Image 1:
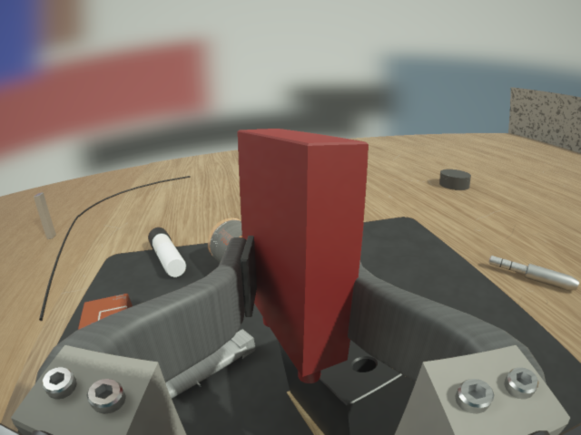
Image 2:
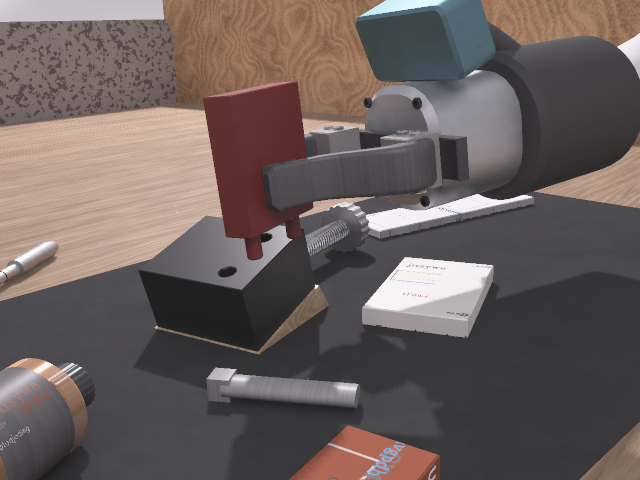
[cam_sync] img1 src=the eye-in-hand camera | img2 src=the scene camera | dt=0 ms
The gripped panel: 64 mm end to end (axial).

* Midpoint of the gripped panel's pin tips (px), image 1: (288, 347)
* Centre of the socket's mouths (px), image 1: (340, 346)
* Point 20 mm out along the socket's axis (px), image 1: (333, 294)
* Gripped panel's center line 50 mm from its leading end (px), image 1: (288, 191)
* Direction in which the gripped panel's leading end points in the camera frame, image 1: [0.00, 0.94, 0.33]
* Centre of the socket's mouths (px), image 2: (245, 254)
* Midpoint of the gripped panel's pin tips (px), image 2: (275, 247)
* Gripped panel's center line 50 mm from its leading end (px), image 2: (257, 125)
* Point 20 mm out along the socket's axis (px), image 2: (235, 213)
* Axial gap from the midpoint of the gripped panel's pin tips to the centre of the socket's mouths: 6.8 mm
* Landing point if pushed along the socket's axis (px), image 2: (278, 261)
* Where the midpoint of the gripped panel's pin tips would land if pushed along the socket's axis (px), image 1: (292, 364)

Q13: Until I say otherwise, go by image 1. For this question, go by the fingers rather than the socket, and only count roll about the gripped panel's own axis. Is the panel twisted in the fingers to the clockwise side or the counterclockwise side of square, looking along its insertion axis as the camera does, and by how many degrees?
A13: the counterclockwise side, 25 degrees

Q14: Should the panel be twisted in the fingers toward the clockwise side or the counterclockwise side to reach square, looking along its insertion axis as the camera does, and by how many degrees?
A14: the clockwise side, 25 degrees

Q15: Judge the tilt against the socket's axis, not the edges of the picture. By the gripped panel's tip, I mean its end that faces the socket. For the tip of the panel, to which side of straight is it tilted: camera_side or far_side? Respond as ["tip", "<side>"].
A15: ["tip", "far_side"]

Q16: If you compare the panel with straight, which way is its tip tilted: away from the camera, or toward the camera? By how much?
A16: Away from the camera, 10 degrees

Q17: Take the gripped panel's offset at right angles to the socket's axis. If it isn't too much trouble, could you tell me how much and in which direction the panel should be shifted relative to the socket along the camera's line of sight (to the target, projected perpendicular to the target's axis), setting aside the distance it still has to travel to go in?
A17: 6.0 mm away from the camera

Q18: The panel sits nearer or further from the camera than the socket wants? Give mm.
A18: Nearer, 6.0 mm.

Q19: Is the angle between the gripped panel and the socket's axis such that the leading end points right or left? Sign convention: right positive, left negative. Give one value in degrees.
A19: -9

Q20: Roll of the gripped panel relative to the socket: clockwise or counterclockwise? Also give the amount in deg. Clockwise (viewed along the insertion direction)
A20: Clockwise, 1°

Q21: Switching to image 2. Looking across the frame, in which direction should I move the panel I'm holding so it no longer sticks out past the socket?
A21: To the left.
